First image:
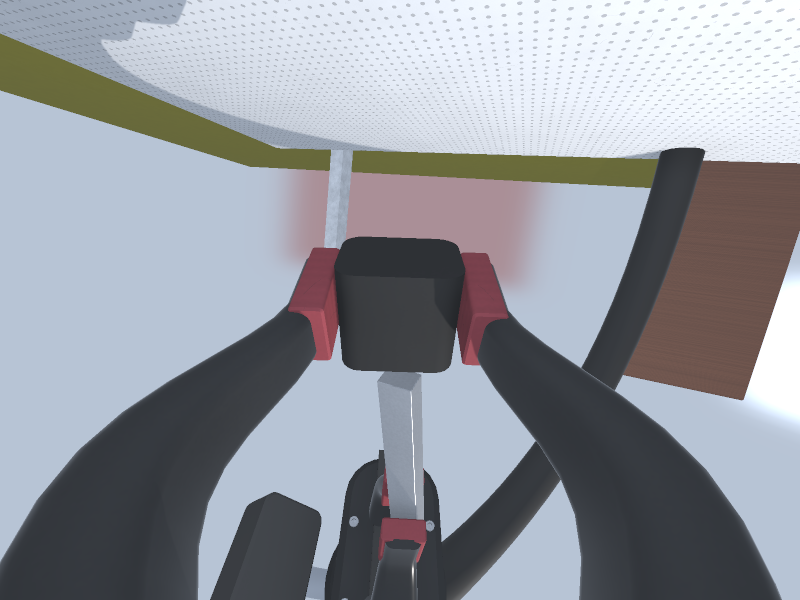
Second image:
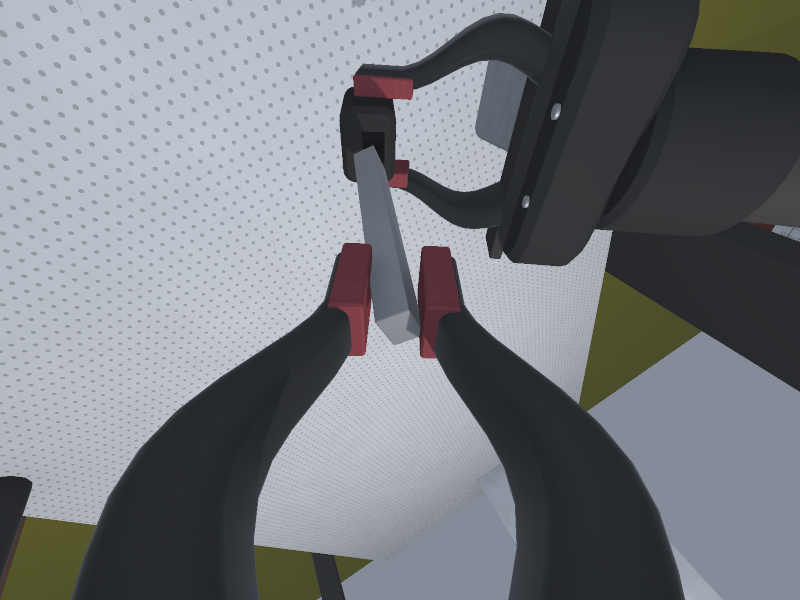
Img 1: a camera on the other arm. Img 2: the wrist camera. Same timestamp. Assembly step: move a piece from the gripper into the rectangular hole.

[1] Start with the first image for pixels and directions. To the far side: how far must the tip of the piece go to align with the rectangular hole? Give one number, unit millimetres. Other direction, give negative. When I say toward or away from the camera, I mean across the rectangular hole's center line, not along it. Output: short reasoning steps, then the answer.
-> The first image: tip at (399, 377), rectangular hole at (394, 353)
The second image: tip at (369, 163), rectangular hole at (373, 147)
Let g be the gap along the axis, d the offset away from the first image's camera, and s the offset to the right in the first image
s ≈ 1.6 mm
In the first image it looks 6.9 mm out along the axis: 0.74 g - 0.67 d + 0.01 s = 6.9
In the second image it looks -1.3 mm across the axis (right is positive): -1.0 d + 0.01 s = -1.3
Solving: g = 10.5 mm, d = 1.3 mm
Answer: -1.3

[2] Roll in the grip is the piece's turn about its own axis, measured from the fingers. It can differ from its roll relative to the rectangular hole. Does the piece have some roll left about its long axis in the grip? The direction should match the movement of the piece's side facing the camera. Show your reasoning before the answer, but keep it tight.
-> Across its tip, its midline runs from (382, 372) to (416, 382)
Square in the fingers, that would run from (380, 377) to (418, 377)
So it's rolled about 24° left
Answer: yes

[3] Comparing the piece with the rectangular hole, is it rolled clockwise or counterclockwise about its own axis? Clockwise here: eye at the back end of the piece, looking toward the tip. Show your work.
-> Across its tip, its midline runs from (382, 372) to (416, 382)
Matched to the rectangular hole, that would run from (380, 378) to (418, 377)
So it's rolled about 24° counterclockwise
Answer: counterclockwise

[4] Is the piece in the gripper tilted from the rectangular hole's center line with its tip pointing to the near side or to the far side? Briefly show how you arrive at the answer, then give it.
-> Tip at (399, 377)
50 mm back along its center line: (405, 484)
If it were straight, that would be at (395, 471)
The difference has a component of 12.6 px to the near side
At about 2.67 px/mm, that's 12.6 / 2.67 = 4.7 mm
Its back end leans asin(4.7 / 50) = 5° that way, so its tip points to the far side
Answer: far side
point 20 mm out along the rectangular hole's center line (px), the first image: (393, 402)
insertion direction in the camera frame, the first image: [0.03, -0.84, -0.55]
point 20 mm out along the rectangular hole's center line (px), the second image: (373, 170)
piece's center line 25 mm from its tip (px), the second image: (377, 201)
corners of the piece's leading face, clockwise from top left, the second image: (353, 154), (373, 144), (385, 171), (366, 180)
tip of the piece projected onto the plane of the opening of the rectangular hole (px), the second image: (369, 151)
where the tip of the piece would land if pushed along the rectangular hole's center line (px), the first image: (400, 350)

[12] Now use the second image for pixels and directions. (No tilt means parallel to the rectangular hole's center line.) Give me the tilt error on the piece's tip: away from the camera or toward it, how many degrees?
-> Toward the camera, 4°

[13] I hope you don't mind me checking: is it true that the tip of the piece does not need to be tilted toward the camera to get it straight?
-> Yes

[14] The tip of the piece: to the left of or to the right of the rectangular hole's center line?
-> left
